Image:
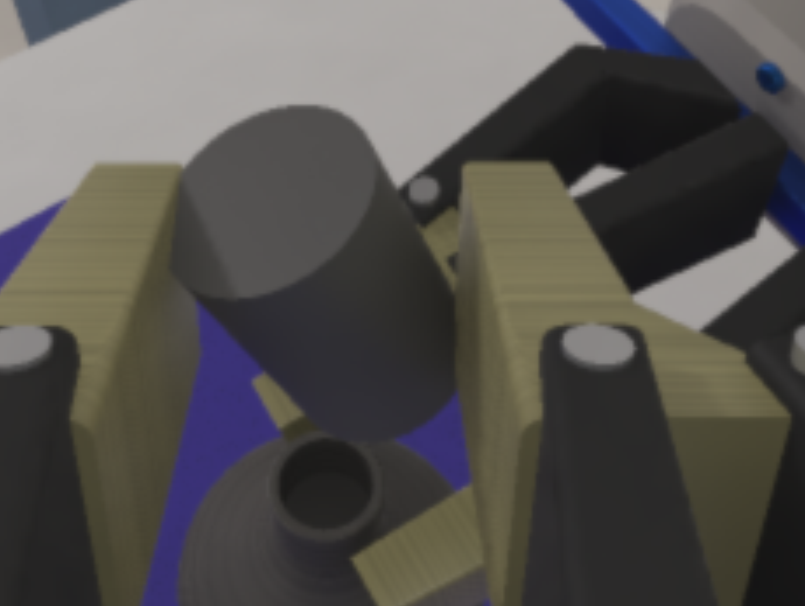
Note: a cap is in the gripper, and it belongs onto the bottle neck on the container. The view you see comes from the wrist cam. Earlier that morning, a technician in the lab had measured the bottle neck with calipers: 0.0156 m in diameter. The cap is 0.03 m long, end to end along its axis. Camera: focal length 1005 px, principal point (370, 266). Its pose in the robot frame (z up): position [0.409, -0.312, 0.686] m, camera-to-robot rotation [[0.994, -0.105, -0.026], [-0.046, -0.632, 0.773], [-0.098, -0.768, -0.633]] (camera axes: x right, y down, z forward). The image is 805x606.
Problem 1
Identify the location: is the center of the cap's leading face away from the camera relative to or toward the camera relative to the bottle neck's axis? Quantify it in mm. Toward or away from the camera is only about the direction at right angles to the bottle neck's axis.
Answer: 4 mm away

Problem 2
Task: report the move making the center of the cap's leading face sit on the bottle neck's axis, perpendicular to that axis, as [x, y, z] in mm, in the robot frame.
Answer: [-7.0, -3.4, -0.4]

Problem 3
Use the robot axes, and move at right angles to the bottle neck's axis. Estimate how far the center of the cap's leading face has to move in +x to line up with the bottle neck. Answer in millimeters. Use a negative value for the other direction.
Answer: -7

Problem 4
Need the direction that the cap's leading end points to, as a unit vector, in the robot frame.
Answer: [0.27, 0.24, -0.93]

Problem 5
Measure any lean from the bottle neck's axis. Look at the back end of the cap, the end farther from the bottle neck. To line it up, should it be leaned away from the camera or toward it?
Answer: Toward it

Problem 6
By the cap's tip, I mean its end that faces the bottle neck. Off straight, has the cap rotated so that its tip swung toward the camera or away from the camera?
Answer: Toward the camera

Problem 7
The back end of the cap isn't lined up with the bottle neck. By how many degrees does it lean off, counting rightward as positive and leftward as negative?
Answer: -21°

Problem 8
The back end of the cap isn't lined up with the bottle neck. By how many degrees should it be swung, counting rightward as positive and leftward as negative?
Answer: +21°
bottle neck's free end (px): (325, 482)
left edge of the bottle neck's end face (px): (267, 483)
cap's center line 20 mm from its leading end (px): (310, 259)
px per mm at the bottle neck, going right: 7.5
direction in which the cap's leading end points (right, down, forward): [0.35, 0.54, 0.77]
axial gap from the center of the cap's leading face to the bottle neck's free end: 28 mm
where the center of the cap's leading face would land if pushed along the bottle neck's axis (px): (376, 455)
